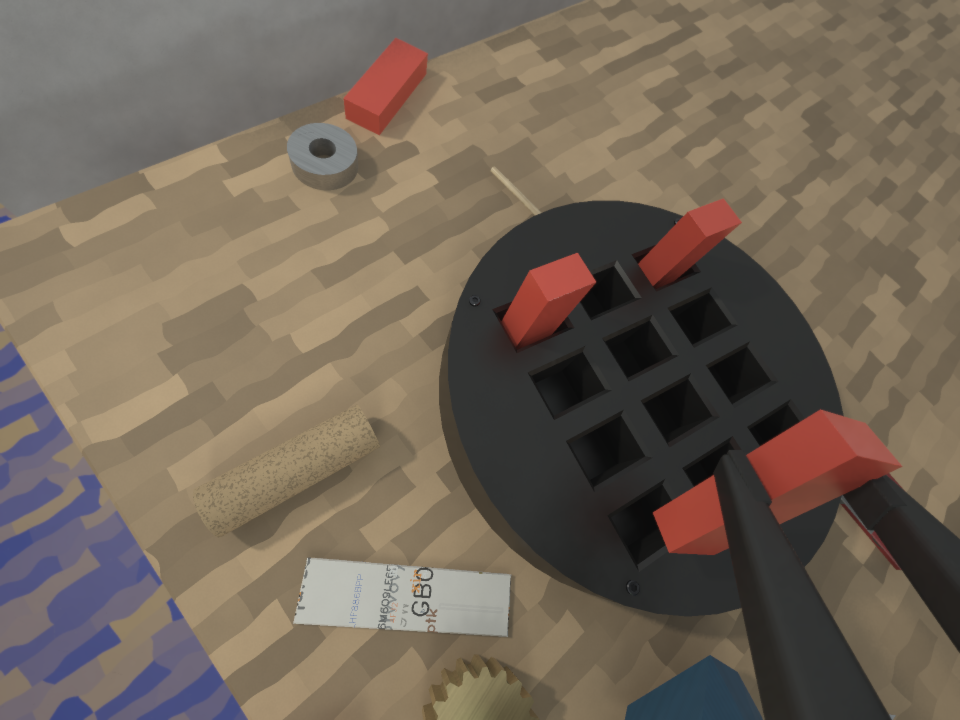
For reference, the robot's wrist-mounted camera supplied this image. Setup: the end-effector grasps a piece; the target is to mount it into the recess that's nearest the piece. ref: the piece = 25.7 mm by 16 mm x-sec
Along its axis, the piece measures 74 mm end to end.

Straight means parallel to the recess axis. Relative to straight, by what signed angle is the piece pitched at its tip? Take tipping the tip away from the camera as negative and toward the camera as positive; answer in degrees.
+18°
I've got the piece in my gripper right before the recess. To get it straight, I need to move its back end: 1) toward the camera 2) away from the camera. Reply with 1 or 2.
1
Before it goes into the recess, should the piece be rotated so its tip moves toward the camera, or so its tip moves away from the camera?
It should be rotated so its tip moves away from the camera.
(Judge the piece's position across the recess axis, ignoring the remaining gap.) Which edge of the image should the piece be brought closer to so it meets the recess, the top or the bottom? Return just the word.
top
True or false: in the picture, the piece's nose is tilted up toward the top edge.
False
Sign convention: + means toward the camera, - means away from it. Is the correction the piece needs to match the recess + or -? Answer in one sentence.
The correction is -.
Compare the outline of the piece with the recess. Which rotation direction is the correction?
Counterclockwise
